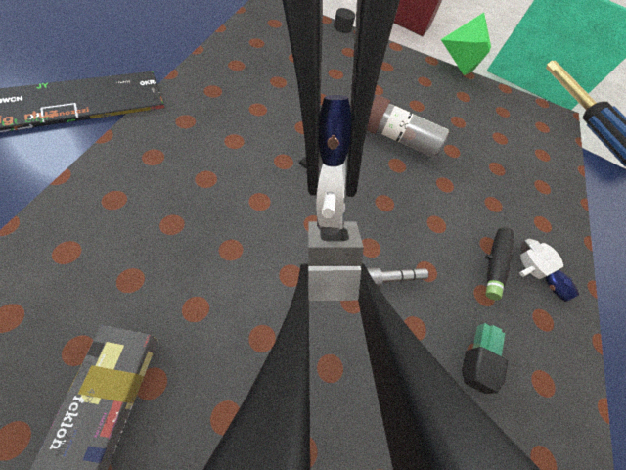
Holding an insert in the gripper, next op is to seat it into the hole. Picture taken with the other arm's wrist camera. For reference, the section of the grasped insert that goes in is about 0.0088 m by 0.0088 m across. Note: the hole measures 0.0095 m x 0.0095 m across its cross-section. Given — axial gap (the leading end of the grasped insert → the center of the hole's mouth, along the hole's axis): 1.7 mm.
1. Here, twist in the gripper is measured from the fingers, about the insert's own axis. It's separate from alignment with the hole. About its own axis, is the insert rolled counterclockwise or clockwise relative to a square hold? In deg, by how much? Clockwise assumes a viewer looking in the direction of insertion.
Clockwise, 3 degrees

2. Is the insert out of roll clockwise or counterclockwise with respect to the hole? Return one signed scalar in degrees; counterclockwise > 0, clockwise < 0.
-7

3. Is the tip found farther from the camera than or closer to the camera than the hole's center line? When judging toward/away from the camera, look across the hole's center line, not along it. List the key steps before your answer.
Tip at [330, 232], hole at [334, 233]
Gap along the axis ≈ 1.7 mm
Pushed straight in, it lands at [330, 237]
Its miss has a component of 3.5 px closer to the camera
Scale that way ≈ 1.46 px/mm
Offset = 3.5 / 1.46 = 2.4 mm
Answer: Closer

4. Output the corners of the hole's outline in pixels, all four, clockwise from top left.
[320, 227], [346, 227], [349, 240], [321, 240]

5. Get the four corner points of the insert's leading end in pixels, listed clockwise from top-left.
[324, 229], [337, 229], [336, 236], [323, 235]

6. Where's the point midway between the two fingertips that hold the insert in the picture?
[332, 191]

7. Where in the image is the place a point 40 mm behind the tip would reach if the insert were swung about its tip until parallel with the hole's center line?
[335, 106]
